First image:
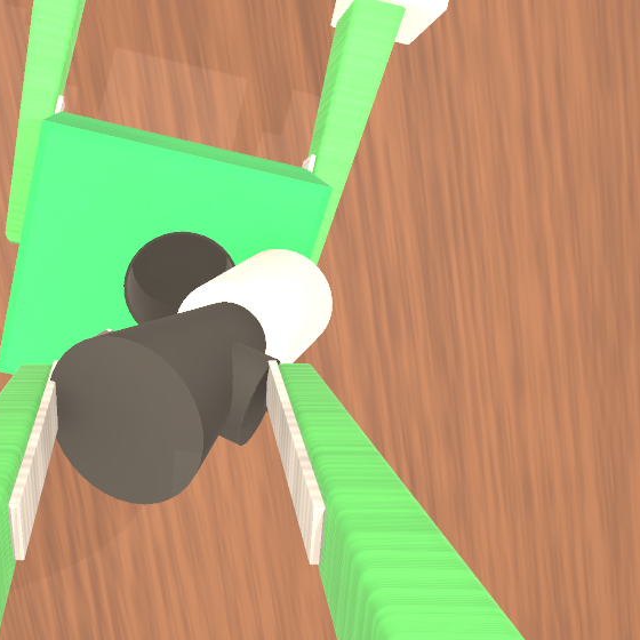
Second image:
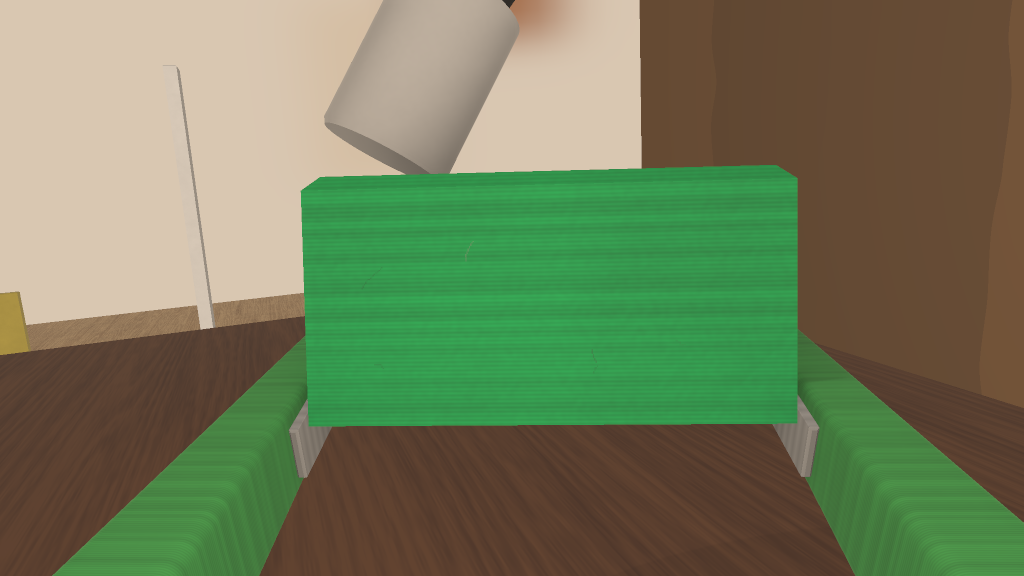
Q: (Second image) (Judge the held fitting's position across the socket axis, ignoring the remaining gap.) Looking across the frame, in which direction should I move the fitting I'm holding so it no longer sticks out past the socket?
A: To the right.

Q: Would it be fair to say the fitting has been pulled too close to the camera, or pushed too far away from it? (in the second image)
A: pulled

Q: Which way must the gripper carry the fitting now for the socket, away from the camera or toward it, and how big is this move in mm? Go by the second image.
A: Away from the camera, 1.1 mm.

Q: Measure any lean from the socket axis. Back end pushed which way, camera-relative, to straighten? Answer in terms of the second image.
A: Toward the camera.

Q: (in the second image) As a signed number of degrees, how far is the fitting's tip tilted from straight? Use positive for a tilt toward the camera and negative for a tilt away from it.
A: +3°

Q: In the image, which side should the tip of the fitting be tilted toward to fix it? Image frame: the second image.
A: Right
